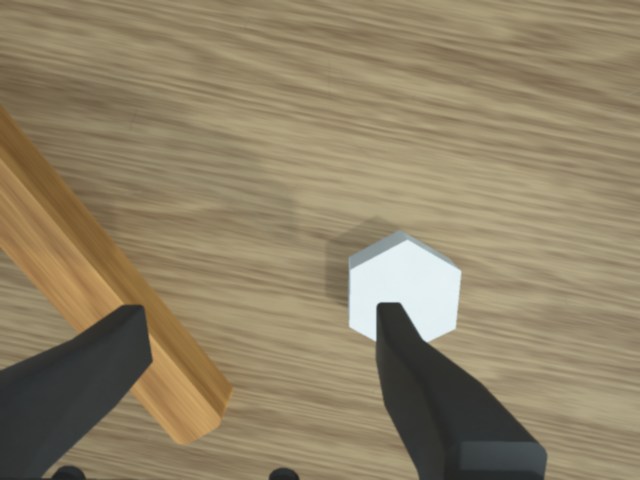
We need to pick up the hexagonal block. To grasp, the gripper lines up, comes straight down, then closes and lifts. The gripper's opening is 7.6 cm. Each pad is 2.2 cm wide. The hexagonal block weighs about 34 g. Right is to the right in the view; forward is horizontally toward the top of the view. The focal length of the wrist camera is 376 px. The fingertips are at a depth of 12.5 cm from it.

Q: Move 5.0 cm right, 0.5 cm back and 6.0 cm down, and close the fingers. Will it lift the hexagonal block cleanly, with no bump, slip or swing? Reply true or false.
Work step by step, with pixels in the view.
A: Open fingertips: (308, 285) and (465, 283)
Their height above the table: 0.5 cm
Way in: clear.
The fingers overlap it by 1.4 cm from their tips.
Width at the pads: 4.8 cm
Once gripped, the pads press on it head-on.
Weight: about 34 g
Center of mass: (400, 291), 0.2 cm horizontally from the middle of where it's gripped
The pads can hold that.
Answer: true

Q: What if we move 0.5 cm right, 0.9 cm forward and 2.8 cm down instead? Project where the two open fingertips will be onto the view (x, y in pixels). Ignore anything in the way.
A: (191, 280) and (381, 277)
